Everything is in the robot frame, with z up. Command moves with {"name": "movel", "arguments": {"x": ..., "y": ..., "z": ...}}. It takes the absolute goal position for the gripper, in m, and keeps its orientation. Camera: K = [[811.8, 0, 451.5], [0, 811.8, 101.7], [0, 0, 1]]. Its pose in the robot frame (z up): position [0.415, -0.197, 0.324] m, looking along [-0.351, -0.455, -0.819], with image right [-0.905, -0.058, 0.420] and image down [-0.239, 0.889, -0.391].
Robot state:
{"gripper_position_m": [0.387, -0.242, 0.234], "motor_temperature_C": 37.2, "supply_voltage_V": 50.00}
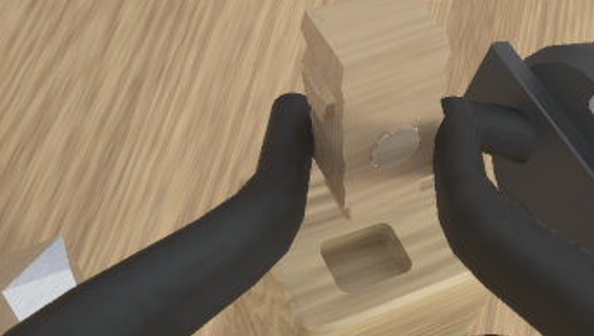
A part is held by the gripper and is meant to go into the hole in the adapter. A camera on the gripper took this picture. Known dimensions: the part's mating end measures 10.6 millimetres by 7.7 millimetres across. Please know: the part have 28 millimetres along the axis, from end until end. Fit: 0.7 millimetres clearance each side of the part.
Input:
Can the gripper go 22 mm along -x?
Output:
{"name": "movel", "arguments": {"x": 0.365, "y": -0.242, "z": 0.234}}
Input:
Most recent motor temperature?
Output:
37.2 C
